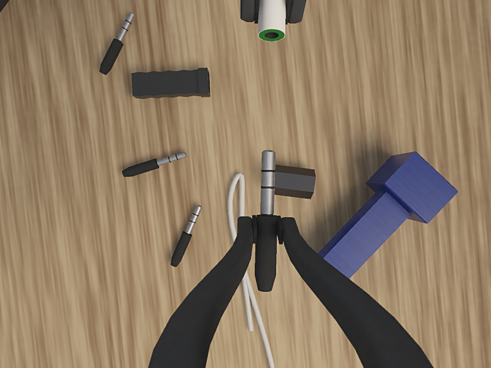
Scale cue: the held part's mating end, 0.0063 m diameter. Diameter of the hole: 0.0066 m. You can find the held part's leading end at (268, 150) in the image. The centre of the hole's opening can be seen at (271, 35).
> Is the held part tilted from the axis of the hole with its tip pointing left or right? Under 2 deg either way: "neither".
neither
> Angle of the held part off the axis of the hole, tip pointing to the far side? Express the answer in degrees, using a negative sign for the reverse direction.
-3
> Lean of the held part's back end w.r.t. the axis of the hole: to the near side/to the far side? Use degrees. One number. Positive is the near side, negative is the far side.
-3
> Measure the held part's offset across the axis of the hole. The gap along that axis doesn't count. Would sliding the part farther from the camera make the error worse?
No
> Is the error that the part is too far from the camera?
No
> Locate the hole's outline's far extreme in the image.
(271, 38)
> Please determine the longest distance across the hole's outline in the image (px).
14
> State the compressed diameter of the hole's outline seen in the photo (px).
6
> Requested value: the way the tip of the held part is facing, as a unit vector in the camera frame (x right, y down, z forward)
[0.03, -1.00, -0.03]
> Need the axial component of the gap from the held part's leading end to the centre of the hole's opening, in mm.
54
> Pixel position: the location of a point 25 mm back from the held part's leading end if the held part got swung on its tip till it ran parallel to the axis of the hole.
(267, 204)
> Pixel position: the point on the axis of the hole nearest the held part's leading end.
(269, 150)
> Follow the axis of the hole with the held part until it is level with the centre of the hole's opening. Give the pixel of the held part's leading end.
(270, 33)
